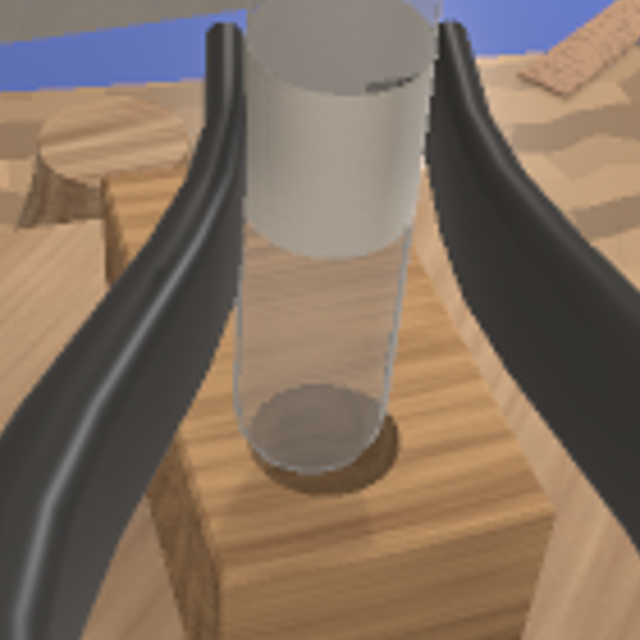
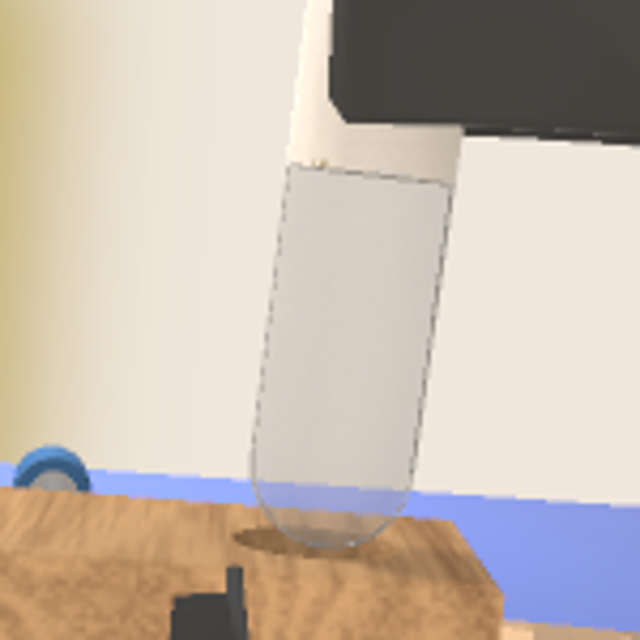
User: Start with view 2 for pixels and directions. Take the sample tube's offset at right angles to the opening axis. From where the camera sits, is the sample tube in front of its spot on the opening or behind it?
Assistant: in front
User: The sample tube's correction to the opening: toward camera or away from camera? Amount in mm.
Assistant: Away from camera, 3 mm.
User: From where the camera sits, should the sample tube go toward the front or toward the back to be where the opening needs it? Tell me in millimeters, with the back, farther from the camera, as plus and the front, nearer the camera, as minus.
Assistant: +3 mm
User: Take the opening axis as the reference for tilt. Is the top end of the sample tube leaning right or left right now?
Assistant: Right
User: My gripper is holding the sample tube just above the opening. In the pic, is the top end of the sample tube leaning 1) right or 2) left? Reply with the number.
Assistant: 1
